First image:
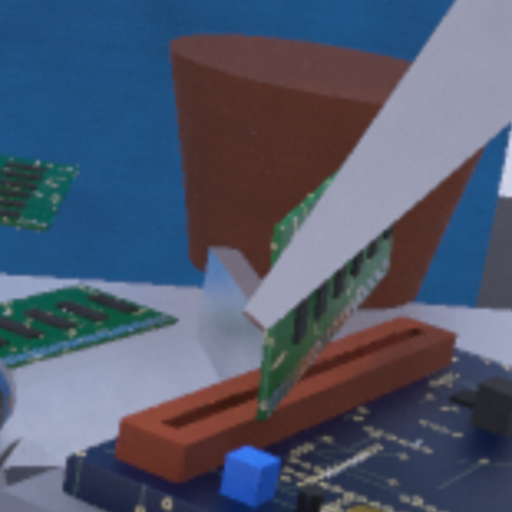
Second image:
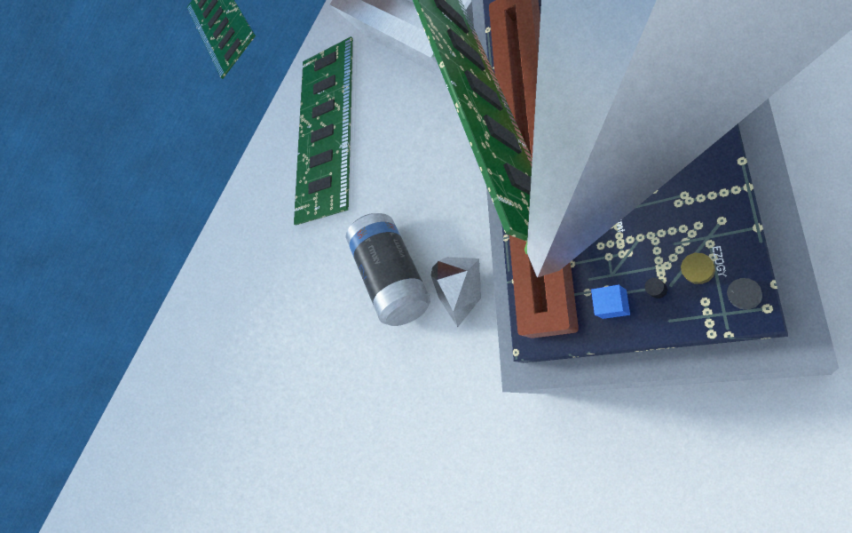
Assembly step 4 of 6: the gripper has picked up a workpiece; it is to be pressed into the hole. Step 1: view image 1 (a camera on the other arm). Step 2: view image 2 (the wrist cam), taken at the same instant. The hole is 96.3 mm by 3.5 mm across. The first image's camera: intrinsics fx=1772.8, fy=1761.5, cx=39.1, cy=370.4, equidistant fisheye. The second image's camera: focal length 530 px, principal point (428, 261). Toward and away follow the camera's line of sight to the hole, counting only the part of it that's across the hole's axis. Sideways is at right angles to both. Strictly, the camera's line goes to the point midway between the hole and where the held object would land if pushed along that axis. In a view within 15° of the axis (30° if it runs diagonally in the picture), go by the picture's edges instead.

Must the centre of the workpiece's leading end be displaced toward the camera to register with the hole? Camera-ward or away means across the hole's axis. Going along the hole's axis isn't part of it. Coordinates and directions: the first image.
yes
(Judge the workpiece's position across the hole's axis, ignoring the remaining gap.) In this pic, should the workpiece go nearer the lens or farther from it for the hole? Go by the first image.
Nearer
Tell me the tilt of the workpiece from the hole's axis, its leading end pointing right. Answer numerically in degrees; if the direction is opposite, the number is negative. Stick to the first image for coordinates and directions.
4.2
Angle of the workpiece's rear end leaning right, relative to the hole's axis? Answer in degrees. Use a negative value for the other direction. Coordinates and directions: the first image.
-4.2
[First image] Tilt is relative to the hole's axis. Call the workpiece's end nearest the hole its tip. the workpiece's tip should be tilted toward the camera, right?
yes
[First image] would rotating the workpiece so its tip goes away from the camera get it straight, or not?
no
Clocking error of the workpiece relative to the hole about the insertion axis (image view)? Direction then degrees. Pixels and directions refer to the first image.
CCW 15.1 deg
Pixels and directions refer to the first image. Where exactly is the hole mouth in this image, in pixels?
(309, 371)
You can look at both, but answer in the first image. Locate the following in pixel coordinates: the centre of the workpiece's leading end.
(330, 336)
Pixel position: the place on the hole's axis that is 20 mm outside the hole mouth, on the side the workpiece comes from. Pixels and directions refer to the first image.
(327, 272)
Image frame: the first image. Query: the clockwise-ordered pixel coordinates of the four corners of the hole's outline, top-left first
(162, 421), (411, 326), (425, 331), (179, 427)
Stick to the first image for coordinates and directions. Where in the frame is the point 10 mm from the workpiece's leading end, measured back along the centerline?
(335, 288)
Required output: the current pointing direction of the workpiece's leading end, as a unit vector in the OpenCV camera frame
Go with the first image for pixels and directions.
[-0.04, 0.93, 0.38]
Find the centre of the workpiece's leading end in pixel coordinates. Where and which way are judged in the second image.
(507, 110)
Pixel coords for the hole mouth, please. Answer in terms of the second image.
(524, 145)
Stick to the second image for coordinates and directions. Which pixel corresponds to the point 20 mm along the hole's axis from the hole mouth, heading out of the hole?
(491, 114)
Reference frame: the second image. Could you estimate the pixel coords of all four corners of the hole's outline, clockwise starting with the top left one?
(504, 12), (515, 7), (547, 308), (534, 310)
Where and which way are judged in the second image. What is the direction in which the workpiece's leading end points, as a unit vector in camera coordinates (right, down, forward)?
[0.58, 0.13, 0.80]
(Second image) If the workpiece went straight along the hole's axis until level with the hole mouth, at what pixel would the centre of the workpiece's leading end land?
(514, 117)
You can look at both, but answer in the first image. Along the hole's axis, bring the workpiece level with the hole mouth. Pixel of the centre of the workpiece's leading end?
(326, 358)
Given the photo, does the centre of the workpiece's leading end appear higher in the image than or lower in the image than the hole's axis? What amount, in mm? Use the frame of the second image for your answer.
3.8 mm higher
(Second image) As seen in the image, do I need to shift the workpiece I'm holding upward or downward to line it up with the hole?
downward
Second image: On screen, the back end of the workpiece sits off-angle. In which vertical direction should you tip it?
Up
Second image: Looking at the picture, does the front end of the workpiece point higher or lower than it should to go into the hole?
higher
